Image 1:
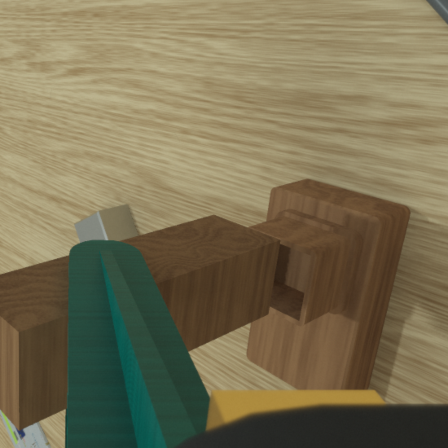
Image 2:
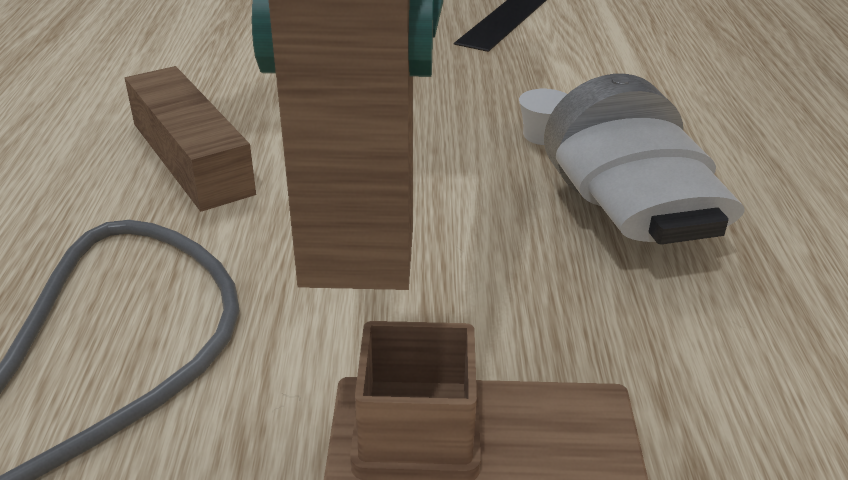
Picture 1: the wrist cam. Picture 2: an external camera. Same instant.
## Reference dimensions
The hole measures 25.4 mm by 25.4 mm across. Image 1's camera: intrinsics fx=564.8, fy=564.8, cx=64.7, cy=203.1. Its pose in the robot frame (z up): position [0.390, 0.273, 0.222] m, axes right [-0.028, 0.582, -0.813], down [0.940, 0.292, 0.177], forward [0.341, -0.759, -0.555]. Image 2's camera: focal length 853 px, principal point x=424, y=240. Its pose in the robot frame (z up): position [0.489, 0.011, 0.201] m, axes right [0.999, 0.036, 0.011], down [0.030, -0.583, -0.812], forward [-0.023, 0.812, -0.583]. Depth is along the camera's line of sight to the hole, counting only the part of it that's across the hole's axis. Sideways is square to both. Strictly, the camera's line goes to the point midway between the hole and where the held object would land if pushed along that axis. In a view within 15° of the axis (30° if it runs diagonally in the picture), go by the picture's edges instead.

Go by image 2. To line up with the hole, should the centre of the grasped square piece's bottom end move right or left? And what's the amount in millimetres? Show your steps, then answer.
Tip at x=358, y=255, hole at x=417, y=360
Gap along the axis ≈ 28.6 mm
Pushed straight in, it lands at x=361, y=344
Its miss has a component of 55.2 px left
Scale that way ≈ 3.92 px/mm
Offset = 55.2 / 3.92 = 14.1 mm
Final answer: Right, 14.1 mm

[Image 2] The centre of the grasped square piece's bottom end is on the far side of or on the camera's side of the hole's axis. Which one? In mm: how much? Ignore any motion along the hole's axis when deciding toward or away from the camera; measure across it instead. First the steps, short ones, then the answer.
Image 2: tip at x=358, y=255, hole at x=417, y=360
Image 1: tip at x=240, y=263, hole at x=273, y=275
Let g be the gap along the axis, d the offset away from image 2's camera, and s the offset to the right in image 2
s ≈ -14.1 mm
In image 2 it looks 24.6 mm out along the axis: 0.72 g + 0.69 d + 0.03 s = 24.6
In image 1 it looks 7.6 mm out along the axis: 0.63 g - 0.62 d + 0.47 s = 7.6
Solving: g = 28.7 mm, d = 6.3 mm
Final answer: Far side, 6.3 mm

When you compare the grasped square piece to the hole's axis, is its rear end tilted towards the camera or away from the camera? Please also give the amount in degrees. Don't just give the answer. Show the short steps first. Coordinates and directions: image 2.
Tip at x=358, y=255
50 mm back along its center line: x=348, y=58
If it were straight, that would be at x=349, y=59
The difference has a component of 0.4 px away from the camera
At about 2.02 px/mm, that's 0.4 / 2.02 = 0.2 mm
Its rear end leans asin(0.2 / 50) = 0° that way
Final answer: 0°

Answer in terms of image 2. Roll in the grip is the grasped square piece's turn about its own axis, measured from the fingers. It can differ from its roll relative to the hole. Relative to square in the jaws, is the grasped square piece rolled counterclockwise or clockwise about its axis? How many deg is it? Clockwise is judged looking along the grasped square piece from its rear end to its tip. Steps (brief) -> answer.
Across its tip, its midline runs from x=305, y=254 to x=411, y=256
Square in the fingers, that would run from x=305, y=254 to x=411, y=256
So it's rolled about 0°
Final answer: 0°

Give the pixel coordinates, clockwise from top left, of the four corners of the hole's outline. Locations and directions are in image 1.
x=249, y=231, x=311, y=255, x=299, y=321, x=240, y=292

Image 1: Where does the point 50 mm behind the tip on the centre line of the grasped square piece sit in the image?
x=123, y=306

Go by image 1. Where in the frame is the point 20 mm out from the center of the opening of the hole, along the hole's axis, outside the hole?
x=238, y=289

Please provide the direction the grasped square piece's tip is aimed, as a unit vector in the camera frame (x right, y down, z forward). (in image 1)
[0.81, -0.17, 0.56]

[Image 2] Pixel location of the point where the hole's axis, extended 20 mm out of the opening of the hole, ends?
x=417, y=299

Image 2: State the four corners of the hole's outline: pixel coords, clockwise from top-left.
x=370, y=325, x=467, y=328, x=468, y=398, x=362, y=396

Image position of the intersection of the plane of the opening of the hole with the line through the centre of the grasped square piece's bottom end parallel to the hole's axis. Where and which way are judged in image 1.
x=292, y=243
